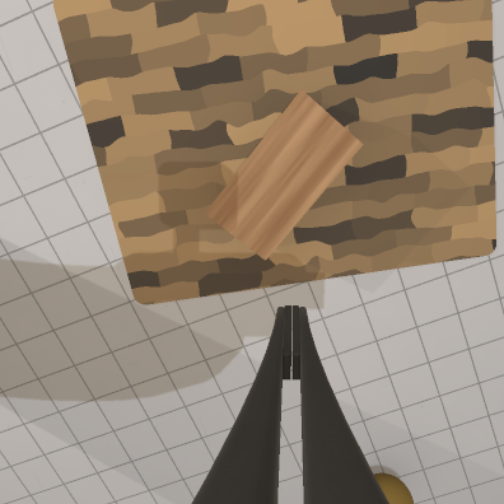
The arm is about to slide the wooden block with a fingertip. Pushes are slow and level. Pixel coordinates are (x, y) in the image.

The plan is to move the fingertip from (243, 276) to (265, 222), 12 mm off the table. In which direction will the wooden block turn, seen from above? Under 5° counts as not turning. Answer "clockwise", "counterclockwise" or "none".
none
